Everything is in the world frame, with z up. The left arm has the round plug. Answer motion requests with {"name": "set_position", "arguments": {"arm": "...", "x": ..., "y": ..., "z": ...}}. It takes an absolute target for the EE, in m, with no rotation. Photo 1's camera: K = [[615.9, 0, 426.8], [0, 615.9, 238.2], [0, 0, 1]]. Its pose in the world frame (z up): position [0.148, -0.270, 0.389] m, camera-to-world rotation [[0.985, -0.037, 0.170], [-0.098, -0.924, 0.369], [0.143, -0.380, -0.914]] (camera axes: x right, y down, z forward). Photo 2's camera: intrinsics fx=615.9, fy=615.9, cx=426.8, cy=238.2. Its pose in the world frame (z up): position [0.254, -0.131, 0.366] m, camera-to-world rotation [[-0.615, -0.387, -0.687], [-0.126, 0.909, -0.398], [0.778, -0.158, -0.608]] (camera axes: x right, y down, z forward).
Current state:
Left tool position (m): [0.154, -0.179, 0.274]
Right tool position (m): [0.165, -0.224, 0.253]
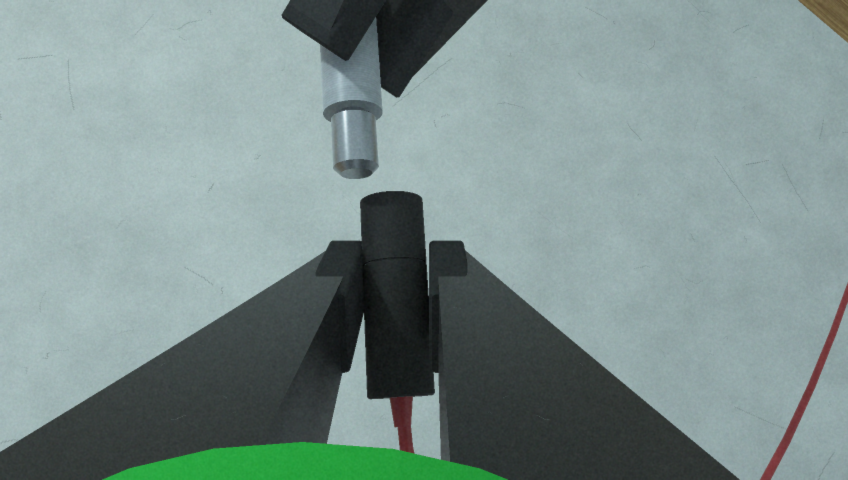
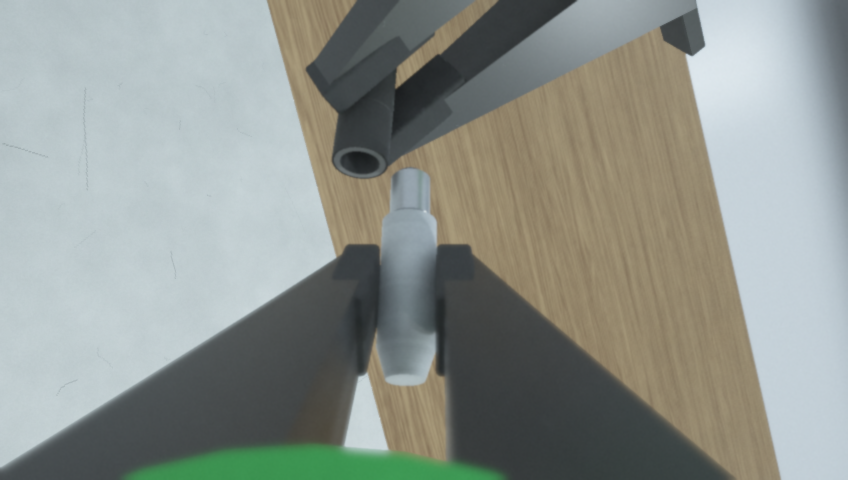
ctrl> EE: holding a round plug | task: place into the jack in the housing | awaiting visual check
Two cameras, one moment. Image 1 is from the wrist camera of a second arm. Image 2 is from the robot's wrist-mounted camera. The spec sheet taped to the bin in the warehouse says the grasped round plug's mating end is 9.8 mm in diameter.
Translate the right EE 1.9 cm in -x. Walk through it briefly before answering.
Now at [0.165, -0.224, 0.253]
Move by [-0.019, 0.000, 0.000]
x: 0.165 - 0.019 = 0.146
y: -0.224 + 0.000 = -0.224
z: 0.253 + 0.000 = 0.253
Answer: {"name": "set_position", "arguments": {"arm": "right", "x": 0.146, "y": -0.224, "z": 0.253}}

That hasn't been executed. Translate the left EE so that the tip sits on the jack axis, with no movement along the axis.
{"name": "set_position", "arguments": {"arm": "left", "x": 0.162, "y": -0.178, "z": 0.264}}
